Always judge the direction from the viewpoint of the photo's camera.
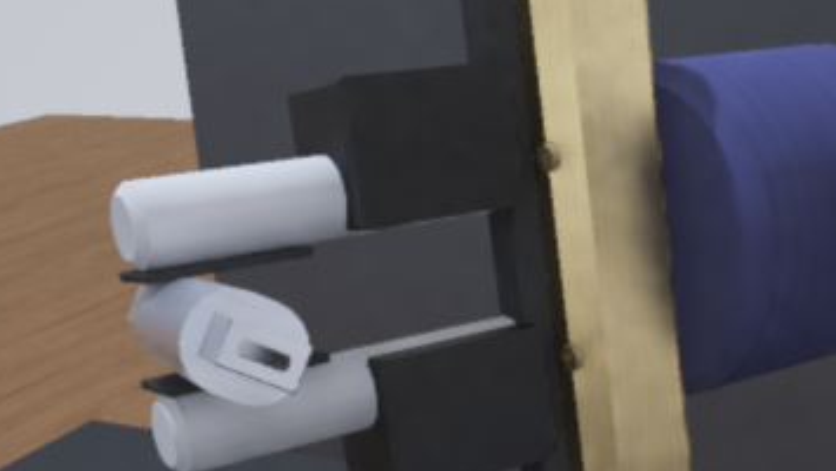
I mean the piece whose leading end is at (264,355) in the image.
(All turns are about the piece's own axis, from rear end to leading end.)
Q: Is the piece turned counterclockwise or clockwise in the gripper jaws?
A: Clockwise
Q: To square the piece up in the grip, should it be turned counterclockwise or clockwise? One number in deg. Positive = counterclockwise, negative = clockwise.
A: 31
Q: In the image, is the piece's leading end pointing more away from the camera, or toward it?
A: Toward
